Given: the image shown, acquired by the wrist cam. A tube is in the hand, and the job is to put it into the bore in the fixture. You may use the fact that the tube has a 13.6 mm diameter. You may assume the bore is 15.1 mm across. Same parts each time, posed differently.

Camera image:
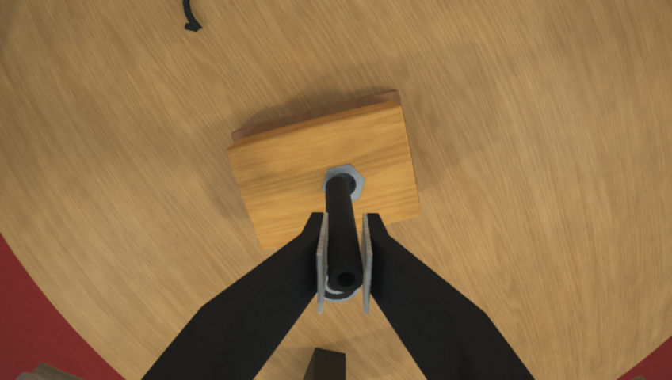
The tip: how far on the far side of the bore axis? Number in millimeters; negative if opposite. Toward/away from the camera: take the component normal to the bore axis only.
-0.8
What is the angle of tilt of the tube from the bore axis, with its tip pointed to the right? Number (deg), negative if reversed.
-3
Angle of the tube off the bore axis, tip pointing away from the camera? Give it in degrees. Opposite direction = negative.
-6
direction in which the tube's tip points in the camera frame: [-0.04, -0.44, 0.90]
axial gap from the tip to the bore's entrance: 6.4 mm

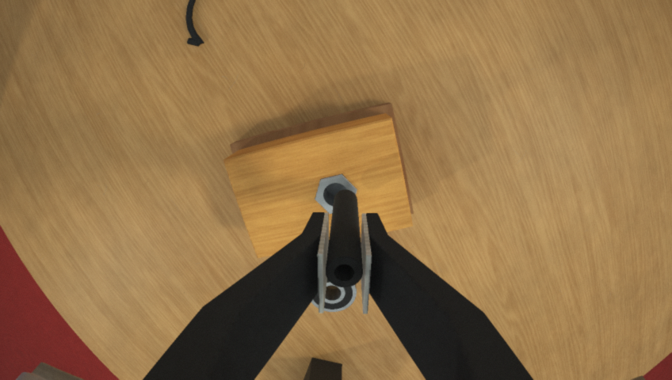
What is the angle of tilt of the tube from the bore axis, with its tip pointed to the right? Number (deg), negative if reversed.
0
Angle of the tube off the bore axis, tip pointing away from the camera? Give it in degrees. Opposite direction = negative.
0
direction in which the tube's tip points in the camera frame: [0.03, -0.30, 0.95]
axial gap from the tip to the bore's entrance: 9.9 mm

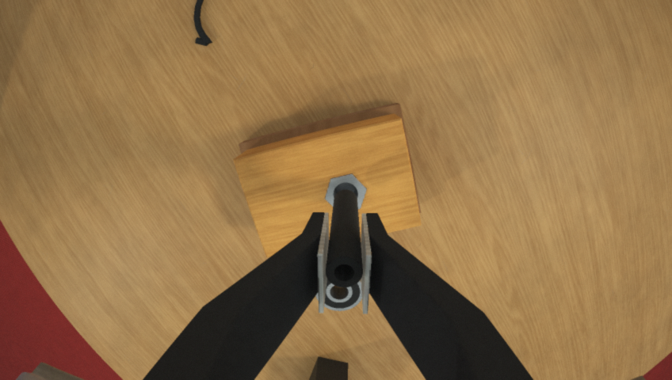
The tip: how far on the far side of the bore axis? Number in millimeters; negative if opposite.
0.0
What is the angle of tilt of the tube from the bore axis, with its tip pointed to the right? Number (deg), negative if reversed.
0
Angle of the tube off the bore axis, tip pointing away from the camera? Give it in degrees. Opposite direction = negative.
0
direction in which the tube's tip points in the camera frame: [0.03, -0.30, 0.95]
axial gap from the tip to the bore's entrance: 11.7 mm

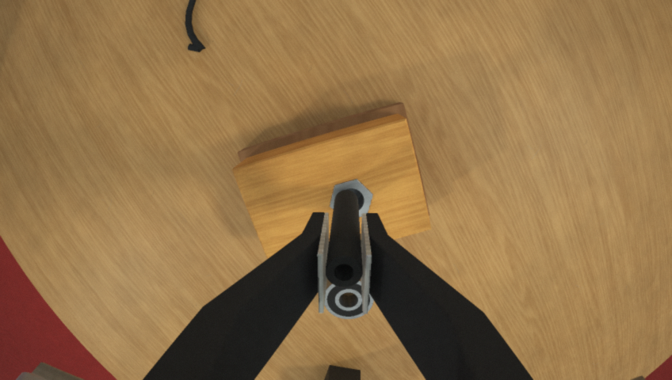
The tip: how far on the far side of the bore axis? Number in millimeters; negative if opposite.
-0.4
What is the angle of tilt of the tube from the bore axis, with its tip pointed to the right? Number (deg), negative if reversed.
0
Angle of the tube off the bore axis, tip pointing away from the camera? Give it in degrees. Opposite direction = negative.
0
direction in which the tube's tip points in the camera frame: [0.04, -0.30, 0.95]
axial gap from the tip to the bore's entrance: 1.6 mm

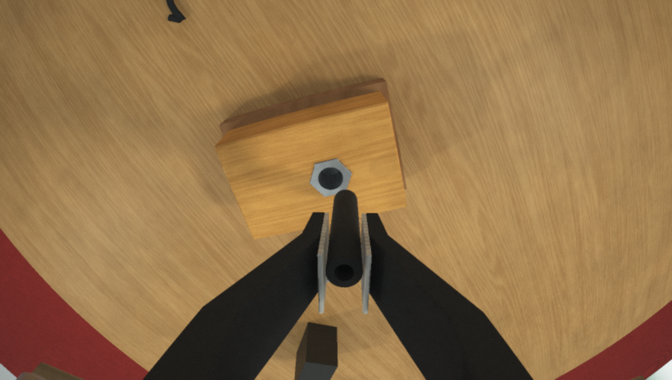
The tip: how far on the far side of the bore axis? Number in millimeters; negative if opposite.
8.0
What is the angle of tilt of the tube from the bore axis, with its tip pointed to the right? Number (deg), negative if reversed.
2
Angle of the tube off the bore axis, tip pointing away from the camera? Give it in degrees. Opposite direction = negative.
10
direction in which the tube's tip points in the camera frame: [0.03, -0.30, 0.95]
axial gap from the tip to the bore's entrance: 13.5 mm

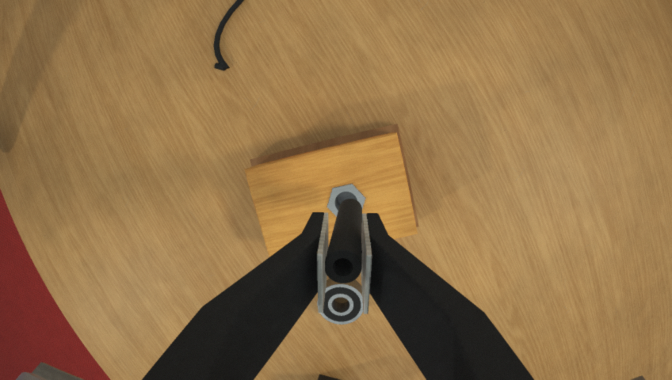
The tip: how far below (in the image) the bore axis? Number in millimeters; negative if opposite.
-1.5
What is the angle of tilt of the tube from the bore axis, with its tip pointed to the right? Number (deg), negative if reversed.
0
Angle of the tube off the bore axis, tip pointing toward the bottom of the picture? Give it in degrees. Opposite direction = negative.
-2
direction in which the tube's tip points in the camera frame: [0.08, -0.21, 0.98]
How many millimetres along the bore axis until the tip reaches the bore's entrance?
Can't tell exactly when looking along the axis: probably 14 to 37 mm. A look from the side would help.

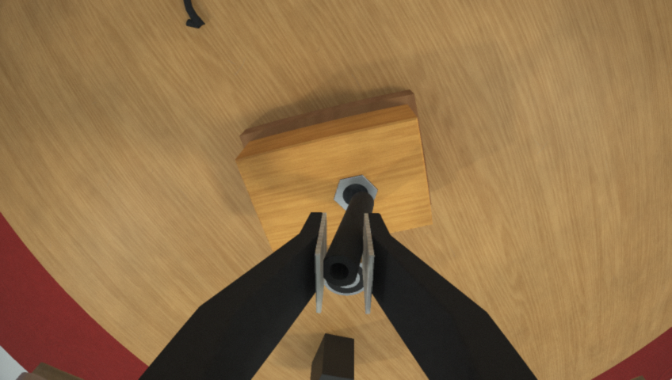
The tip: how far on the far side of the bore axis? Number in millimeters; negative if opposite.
3.4
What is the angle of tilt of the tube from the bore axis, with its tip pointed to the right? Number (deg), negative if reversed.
8
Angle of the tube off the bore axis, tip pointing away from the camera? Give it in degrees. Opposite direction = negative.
11
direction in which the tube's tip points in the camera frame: [0.18, -0.28, 0.94]
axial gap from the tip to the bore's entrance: 3.4 mm
